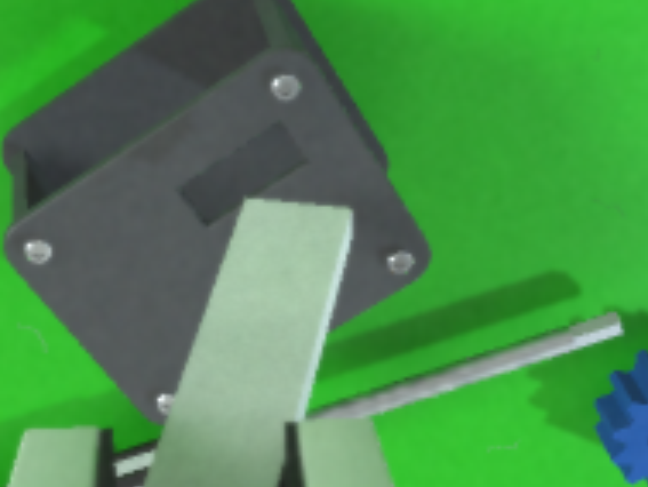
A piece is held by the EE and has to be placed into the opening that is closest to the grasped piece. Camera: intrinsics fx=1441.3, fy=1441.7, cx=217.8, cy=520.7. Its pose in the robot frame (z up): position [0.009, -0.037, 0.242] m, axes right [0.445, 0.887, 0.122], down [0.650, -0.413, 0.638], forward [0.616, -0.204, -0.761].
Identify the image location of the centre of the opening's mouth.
(242, 177)
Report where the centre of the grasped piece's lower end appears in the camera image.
(298, 219)
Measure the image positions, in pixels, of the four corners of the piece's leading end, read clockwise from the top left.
(245, 197), (351, 208), (350, 241), (246, 230)
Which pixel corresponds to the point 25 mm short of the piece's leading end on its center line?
(266, 323)
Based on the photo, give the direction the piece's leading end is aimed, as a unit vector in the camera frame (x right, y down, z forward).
[0.22, -0.72, 0.65]
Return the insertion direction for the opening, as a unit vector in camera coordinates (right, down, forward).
[-0.12, -0.64, 0.76]
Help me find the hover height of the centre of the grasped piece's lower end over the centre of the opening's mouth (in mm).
10.7
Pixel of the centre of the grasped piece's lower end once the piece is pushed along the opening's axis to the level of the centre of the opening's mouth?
(287, 187)
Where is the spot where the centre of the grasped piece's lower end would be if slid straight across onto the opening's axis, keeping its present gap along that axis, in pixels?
(252, 209)
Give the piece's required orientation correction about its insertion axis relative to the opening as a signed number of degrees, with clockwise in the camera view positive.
-31.1°
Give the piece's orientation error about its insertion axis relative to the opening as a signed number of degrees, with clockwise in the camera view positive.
31.1°
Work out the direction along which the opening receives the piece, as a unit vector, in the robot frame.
[0.00, 0.00, -1.00]
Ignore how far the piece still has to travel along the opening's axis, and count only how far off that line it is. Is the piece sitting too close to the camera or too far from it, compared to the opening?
Too far
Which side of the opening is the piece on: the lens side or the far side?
the far side
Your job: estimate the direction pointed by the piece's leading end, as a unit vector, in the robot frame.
[0.03, 0.36, -0.93]
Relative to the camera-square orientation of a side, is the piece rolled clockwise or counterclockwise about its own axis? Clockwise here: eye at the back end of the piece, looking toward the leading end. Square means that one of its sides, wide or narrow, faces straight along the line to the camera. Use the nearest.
Counterclockwise
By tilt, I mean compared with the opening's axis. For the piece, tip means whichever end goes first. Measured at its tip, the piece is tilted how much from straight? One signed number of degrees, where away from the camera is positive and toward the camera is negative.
-1.8°
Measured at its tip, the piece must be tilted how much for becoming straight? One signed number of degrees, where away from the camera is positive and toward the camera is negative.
+1.8°
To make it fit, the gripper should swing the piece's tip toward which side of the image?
Left
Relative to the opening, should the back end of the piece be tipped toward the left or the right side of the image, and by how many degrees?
Toward the right side, 21.1 degrees
